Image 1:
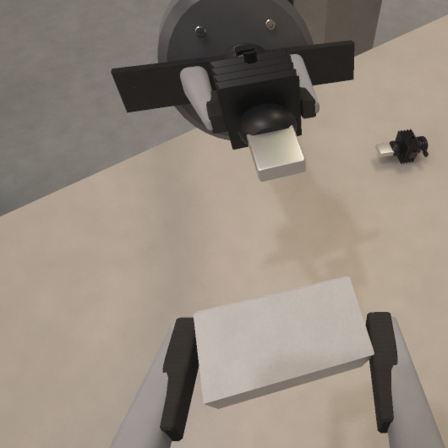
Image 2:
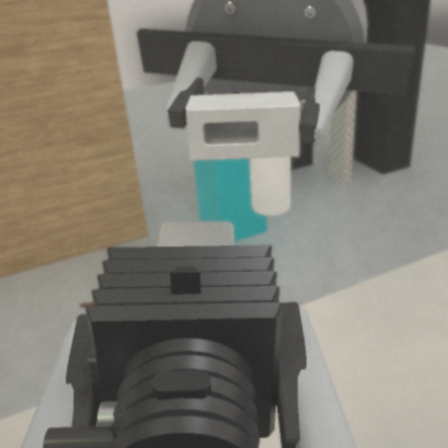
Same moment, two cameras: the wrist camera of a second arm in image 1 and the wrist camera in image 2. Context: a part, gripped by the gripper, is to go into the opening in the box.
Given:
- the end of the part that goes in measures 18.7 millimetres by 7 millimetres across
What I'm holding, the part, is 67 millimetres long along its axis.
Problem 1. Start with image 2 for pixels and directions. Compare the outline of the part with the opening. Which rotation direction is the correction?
Counterclockwise
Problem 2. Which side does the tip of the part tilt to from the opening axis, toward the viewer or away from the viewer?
Toward
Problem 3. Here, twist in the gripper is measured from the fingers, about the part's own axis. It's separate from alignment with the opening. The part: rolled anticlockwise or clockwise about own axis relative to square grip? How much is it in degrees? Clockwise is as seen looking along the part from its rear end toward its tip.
Clockwise, 2.7 degrees
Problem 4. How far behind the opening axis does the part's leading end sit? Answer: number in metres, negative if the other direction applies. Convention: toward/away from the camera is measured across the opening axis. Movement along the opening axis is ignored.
0.0126
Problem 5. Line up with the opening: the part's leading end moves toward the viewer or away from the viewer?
Toward
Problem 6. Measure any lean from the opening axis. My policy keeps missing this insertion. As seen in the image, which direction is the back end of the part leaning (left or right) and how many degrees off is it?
Right, 2.6 degrees
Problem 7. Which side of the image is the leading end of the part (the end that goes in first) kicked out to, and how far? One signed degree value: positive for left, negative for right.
2.6°
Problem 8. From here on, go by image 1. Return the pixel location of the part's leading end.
(282, 171)
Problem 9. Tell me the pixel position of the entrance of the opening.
(291, 299)
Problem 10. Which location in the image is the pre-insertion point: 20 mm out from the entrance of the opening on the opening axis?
(276, 237)
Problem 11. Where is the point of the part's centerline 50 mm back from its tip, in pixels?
(253, 86)
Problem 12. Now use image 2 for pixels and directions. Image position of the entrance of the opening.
(231, 133)
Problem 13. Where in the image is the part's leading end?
(197, 232)
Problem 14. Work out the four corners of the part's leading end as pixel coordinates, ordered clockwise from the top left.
(163, 222), (231, 221), (231, 243), (164, 244)
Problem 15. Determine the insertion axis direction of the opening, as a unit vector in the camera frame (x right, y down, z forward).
[0.00, -0.42, 0.91]
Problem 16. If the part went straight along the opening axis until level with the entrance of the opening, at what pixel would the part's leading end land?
(208, 164)
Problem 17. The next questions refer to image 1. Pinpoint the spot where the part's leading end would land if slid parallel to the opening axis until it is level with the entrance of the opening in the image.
(319, 304)
